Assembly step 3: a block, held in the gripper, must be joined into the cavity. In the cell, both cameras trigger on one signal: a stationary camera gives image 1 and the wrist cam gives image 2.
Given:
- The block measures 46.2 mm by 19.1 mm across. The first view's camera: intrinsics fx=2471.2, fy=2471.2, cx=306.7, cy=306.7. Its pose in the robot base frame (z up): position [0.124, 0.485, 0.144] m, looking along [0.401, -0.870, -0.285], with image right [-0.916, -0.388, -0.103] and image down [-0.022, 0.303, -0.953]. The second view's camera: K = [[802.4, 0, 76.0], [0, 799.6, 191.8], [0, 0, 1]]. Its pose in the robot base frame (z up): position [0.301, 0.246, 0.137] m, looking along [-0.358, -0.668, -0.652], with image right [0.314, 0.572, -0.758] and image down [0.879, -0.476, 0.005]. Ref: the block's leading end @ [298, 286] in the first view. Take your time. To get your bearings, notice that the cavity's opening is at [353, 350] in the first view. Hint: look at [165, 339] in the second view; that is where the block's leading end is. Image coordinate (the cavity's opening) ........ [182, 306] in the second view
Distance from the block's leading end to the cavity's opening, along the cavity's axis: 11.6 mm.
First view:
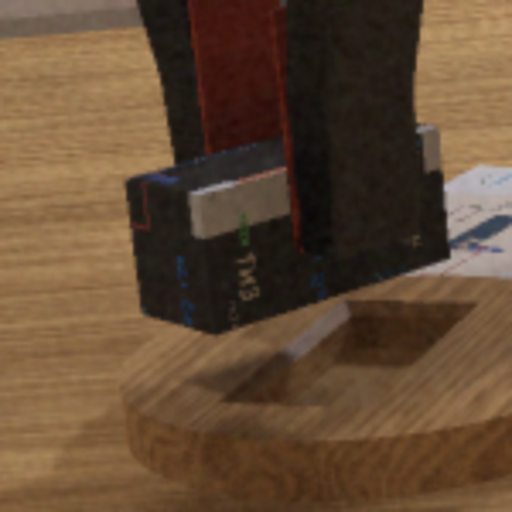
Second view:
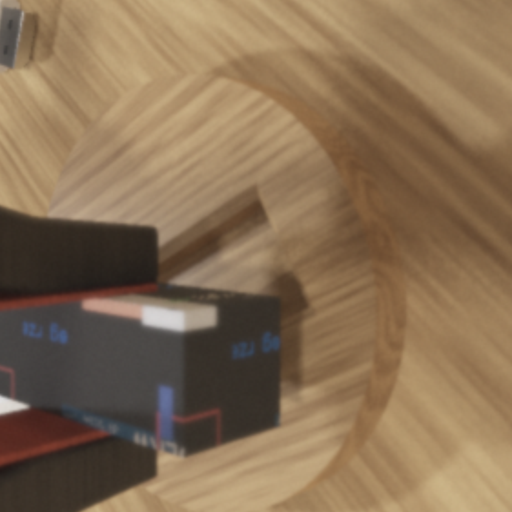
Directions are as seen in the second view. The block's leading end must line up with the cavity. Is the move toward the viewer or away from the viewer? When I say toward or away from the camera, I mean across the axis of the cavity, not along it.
away
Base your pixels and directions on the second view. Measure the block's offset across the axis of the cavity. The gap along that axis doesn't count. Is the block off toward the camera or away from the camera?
toward the camera
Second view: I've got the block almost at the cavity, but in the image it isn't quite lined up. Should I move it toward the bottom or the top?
top
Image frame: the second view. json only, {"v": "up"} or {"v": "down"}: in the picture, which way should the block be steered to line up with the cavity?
{"v": "up"}
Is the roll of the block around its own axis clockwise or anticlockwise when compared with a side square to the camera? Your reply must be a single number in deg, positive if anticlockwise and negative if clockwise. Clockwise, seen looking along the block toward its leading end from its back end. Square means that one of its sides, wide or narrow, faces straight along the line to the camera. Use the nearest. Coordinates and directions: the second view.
-15
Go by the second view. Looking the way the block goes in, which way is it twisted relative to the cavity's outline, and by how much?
Clockwise, 29°
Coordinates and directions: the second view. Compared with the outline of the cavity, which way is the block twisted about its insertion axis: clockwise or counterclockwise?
It's twisted clockwise.
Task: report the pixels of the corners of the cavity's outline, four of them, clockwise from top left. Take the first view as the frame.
[233, 398], [350, 303], [464, 306], [357, 403]
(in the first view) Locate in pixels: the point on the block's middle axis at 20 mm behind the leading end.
[284, 161]
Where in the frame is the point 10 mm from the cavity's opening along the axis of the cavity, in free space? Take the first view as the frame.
[347, 289]
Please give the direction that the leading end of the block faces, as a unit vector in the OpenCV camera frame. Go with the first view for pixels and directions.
[0.10, 0.95, 0.29]
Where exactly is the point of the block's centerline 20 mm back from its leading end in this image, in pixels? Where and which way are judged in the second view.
[75, 355]
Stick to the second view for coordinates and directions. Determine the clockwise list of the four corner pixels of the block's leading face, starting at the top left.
[76, 272], [280, 296], [281, 426], [76, 372]
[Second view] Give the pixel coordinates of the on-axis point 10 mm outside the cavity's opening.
[144, 311]
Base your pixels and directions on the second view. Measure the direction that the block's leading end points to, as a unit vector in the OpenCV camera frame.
[0.76, 0.00, 0.65]
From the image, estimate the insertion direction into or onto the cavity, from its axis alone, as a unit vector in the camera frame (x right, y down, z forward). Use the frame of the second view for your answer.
[0.76, 0.00, 0.65]
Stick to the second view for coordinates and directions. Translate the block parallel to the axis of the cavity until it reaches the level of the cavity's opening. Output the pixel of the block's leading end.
[209, 331]
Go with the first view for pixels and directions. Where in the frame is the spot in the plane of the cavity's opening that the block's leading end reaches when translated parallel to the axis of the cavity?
[306, 357]
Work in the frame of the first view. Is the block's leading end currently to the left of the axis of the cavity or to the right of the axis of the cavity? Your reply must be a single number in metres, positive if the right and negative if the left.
-0.0075
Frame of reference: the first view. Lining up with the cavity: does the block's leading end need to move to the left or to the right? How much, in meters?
right, 0.0075 m
